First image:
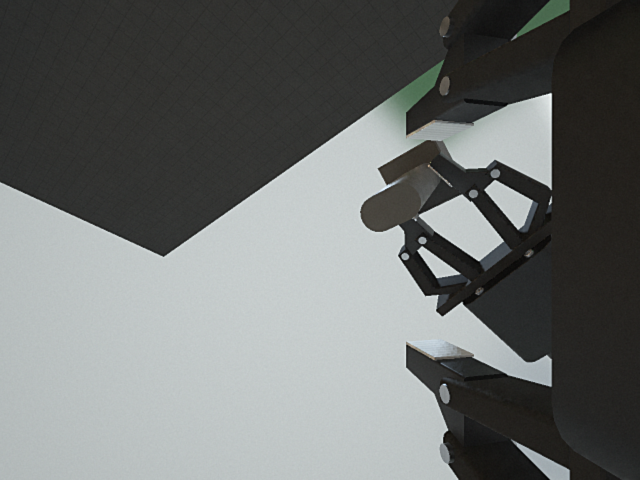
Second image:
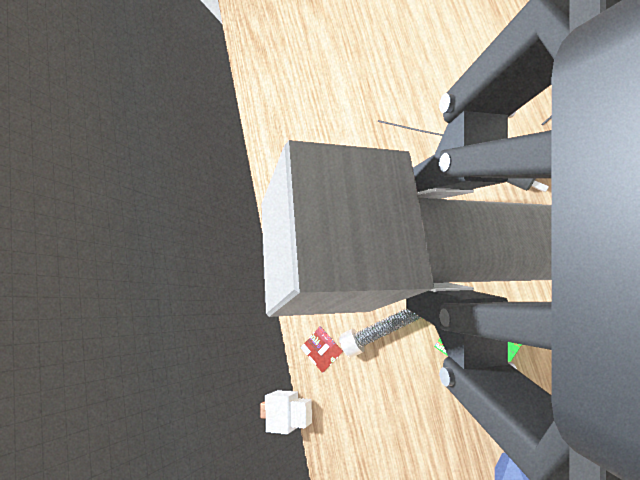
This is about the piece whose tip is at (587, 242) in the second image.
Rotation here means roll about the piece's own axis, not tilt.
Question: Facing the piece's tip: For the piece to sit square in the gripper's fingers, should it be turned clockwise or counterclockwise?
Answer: Counterclockwise
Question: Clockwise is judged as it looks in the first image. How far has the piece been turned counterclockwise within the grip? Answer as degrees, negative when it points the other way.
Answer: -18
